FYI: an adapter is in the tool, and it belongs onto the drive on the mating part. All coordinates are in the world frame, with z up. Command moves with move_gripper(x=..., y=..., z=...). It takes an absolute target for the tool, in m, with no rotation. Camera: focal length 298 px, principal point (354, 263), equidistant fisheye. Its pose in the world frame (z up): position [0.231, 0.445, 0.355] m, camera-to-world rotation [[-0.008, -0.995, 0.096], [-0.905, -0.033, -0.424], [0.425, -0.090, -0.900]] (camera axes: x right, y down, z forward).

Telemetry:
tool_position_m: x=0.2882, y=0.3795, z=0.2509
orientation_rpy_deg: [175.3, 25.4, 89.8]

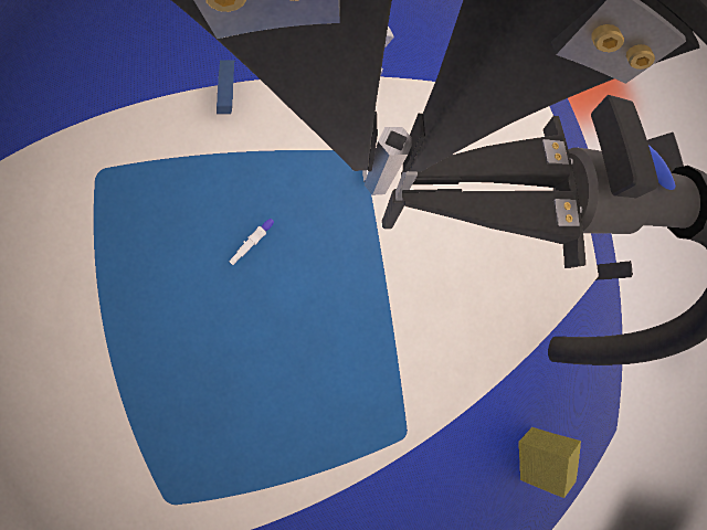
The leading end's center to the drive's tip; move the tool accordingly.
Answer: move_gripper(x=0.2980, y=0.3612, z=0.2573)
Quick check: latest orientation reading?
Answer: [175.3, 25.4, 89.8]
